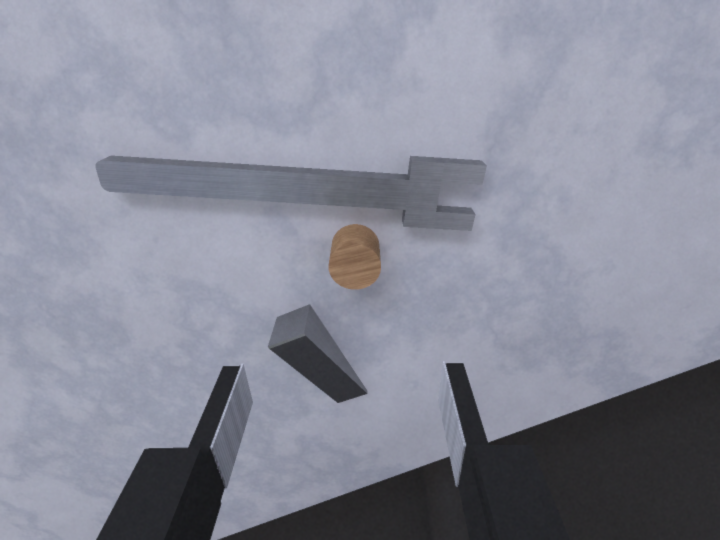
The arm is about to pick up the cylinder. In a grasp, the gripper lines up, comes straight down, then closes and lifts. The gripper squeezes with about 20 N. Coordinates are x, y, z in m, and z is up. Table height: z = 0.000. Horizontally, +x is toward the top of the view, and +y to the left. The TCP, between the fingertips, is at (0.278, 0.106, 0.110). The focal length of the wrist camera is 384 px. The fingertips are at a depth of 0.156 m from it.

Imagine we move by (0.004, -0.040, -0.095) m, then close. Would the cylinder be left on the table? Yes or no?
Yes

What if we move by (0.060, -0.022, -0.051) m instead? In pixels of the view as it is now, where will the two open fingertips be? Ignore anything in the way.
(308, 200) and (486, 196)

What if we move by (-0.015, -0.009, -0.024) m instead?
(283, 368) and (446, 366)

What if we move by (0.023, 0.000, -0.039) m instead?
(262, 284) and (430, 281)

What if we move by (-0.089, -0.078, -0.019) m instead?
(416, 468) and (555, 467)

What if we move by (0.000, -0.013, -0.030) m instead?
(291, 335) and (456, 332)

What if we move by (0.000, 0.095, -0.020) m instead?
(50, 348) and (221, 346)

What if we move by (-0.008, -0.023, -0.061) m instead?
(319, 308) and (460, 306)

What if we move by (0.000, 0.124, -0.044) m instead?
(27, 315) and (179, 313)
